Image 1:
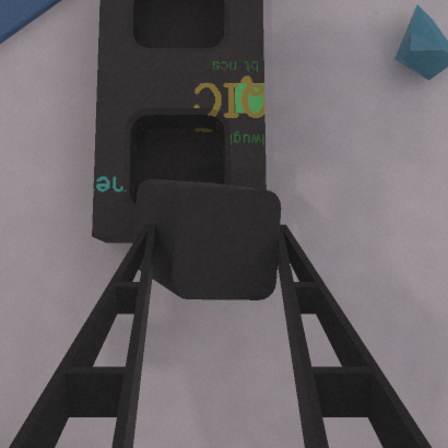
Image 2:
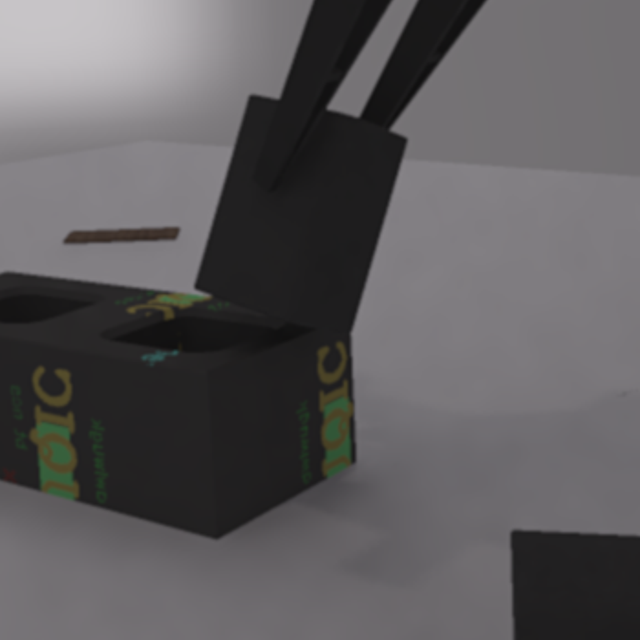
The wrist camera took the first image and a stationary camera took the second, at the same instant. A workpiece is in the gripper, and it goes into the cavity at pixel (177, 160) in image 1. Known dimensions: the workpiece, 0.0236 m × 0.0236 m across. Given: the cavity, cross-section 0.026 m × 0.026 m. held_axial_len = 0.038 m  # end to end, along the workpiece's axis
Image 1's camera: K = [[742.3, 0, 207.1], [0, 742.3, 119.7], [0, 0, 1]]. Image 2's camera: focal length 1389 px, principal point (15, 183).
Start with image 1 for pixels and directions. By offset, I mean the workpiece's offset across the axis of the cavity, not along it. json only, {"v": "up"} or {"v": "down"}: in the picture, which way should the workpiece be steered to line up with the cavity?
{"v": "up"}

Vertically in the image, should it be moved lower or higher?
Higher

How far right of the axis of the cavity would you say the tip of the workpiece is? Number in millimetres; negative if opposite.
+0.7

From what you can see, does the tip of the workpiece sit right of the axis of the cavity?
Yes

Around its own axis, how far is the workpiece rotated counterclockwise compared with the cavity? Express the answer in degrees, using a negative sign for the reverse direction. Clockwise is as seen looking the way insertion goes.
-3

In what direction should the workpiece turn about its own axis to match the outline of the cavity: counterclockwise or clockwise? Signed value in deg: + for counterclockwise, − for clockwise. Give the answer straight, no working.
+3

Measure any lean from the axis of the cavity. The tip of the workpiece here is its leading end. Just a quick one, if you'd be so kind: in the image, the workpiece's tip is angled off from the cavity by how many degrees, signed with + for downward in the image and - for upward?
-10°

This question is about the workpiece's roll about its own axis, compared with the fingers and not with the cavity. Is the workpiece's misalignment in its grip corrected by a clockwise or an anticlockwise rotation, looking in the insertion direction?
Anticlockwise
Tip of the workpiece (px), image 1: (178, 226)
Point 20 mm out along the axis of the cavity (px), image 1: (174, 146)
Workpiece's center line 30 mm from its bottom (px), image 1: (216, 239)
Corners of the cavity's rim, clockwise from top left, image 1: (130, 113), (224, 113), (225, 208), (128, 208)
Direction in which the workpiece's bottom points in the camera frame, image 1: [-0.32, 0.04, 0.95]
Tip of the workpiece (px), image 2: (271, 311)
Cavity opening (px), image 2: (191, 328)
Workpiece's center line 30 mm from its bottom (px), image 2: (317, 155)
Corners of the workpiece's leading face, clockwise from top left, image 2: (184, 286), (257, 301), (359, 336), (287, 322)
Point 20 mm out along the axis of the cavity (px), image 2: (185, 227)
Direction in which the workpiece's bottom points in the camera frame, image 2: [-0.27, 0.96, 0.03]
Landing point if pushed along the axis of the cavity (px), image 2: (273, 339)
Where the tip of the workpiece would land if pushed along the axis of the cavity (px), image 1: (179, 228)
